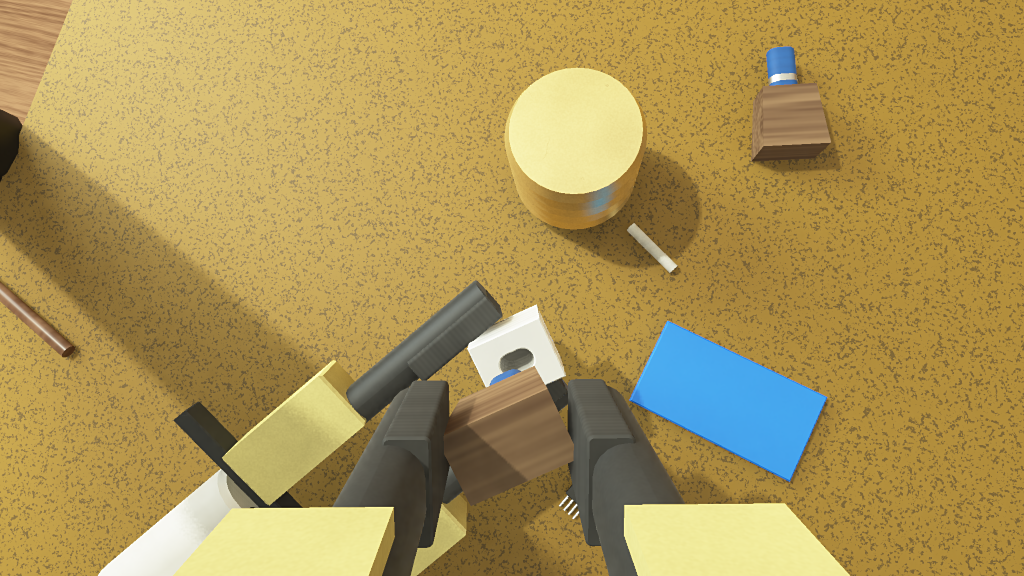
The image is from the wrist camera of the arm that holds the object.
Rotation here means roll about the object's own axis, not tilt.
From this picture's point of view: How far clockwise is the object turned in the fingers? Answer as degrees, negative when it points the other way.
-25

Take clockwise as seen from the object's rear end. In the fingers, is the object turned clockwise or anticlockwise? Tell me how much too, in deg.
25° anticlockwise
